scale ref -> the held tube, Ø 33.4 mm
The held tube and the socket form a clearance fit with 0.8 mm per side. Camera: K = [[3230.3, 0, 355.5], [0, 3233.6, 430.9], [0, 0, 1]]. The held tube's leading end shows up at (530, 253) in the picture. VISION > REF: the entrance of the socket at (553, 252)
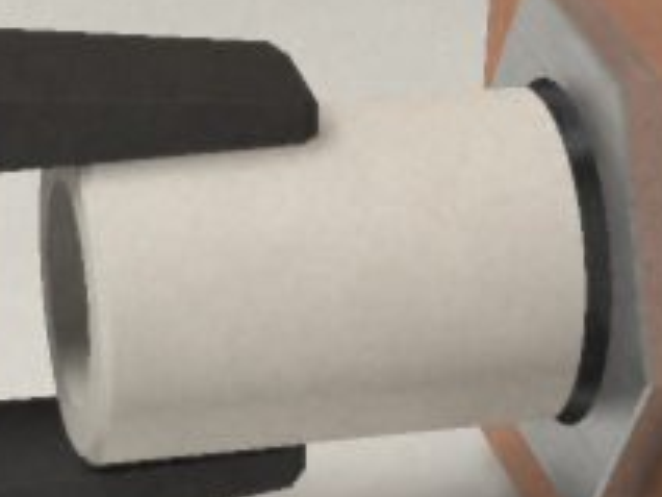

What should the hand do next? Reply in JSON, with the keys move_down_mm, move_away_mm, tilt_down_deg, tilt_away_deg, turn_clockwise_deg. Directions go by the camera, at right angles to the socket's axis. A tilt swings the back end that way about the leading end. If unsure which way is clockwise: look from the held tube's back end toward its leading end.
{"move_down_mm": 0.0, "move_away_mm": 0.0, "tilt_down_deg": 0, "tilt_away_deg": 0, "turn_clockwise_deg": 0}
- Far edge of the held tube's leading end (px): (482, 258)
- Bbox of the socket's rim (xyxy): [500, 77, 611, 424]
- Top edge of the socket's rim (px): (538, 77)
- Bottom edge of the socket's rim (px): (568, 425)
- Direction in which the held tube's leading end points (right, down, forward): [0.96, -0.09, 0.25]
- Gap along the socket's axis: 0.0024 m
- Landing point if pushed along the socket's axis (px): (553, 251)
